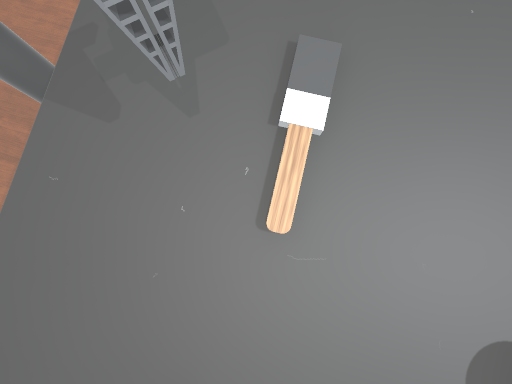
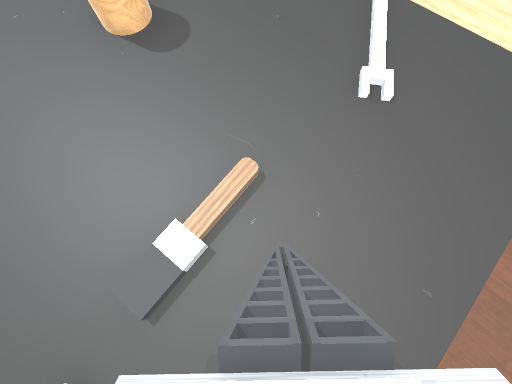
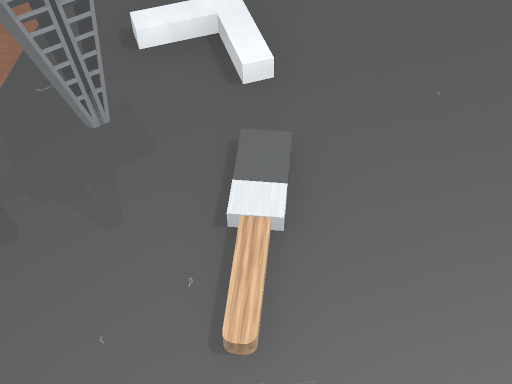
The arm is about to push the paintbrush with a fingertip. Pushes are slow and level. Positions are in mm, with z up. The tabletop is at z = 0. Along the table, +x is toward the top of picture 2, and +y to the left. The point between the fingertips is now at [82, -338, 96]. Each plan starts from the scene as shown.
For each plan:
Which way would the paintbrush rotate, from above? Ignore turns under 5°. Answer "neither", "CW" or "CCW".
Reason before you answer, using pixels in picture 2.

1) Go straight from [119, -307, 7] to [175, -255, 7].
Center of mass: [189, 236]
Path: [235, 226] to [179, 165]
Looking along the push, its line passes 33 mm right of the center of mass.
Pushing on the right turns it counterclockwise.
Answer: CCW

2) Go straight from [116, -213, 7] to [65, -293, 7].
Center of mass: [189, 236]
Path: [122, 230] to [215, 296]
Looking along the push, its line passes 26 mm right of the center of mass.
Pushing on the right turns it counterclockwise.
Answer: CCW
